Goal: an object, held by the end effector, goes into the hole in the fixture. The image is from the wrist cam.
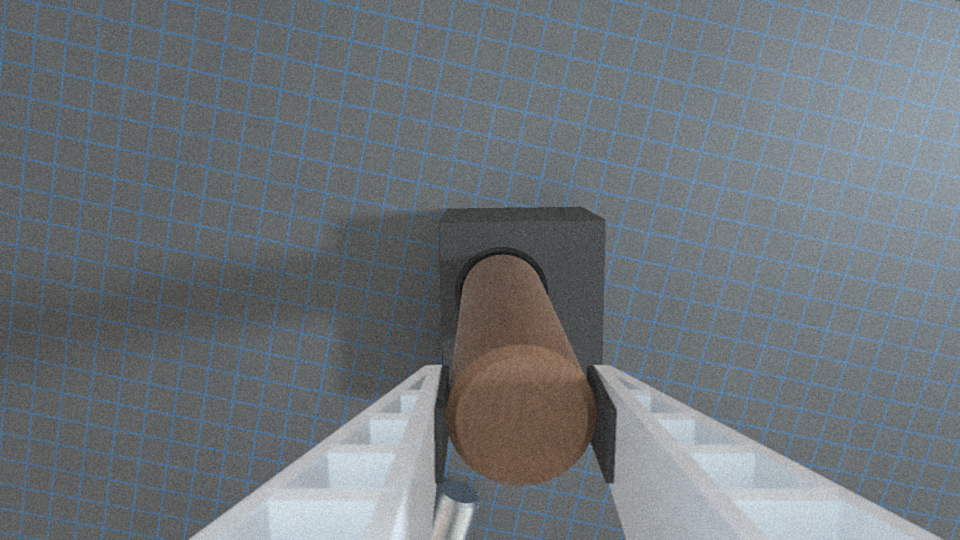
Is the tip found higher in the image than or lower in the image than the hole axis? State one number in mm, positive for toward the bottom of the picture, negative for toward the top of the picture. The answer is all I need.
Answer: -0.2
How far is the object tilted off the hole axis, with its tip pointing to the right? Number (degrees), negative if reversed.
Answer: 0
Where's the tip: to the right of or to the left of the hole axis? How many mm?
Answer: right, 0.3 mm
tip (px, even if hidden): (502, 293)
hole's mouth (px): (501, 293)
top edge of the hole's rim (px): (501, 252)
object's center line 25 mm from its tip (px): (504, 309)
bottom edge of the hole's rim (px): (501, 333)
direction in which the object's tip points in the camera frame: [0.00, -0.18, 0.98]
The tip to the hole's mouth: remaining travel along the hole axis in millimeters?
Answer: Unclear from nearly end-on: probably 0 to 15 mm. A look from the side would settle it.
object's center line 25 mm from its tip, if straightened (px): (504, 309)
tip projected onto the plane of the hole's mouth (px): (502, 292)
